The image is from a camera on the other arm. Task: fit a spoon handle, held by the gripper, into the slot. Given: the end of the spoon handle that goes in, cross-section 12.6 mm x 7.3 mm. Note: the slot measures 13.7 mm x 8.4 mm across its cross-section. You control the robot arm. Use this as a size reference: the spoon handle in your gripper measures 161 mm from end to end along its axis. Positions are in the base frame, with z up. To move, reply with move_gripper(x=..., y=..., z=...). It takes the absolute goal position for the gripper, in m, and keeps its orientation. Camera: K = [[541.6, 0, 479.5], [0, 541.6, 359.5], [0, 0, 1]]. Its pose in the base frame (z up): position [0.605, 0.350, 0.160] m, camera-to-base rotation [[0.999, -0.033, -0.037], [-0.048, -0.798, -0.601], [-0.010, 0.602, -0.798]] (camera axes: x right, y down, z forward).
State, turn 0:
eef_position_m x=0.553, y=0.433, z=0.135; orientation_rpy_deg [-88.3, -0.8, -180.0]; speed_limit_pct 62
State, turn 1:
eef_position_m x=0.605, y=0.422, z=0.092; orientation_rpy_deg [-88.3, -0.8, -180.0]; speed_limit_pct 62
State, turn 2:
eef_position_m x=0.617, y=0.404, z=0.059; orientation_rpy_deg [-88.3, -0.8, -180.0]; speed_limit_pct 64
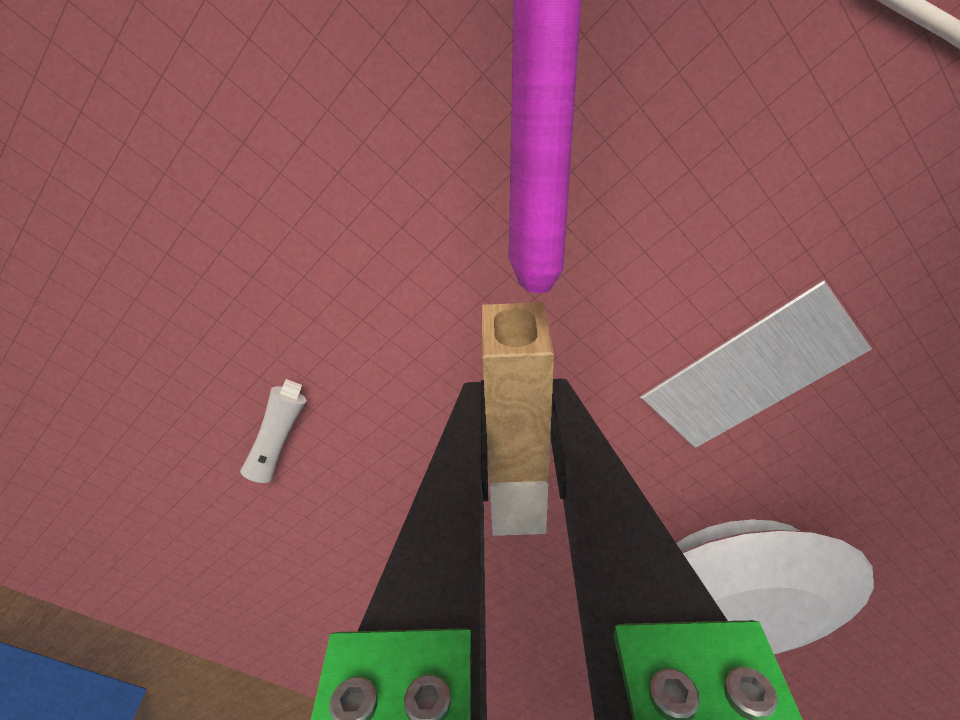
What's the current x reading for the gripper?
0.617
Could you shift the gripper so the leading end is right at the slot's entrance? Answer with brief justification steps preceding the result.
Now at x=0.617, y=0.404, z=0.059
Move by x=-0.003, y=-0.014, z=-0.008
x: 0.617 - 0.003 = 0.614
y: 0.404 - 0.014 = 0.390
z: 0.059 - 0.008 = 0.051
Final answer: move_gripper(x=0.614, y=0.390, z=0.051)
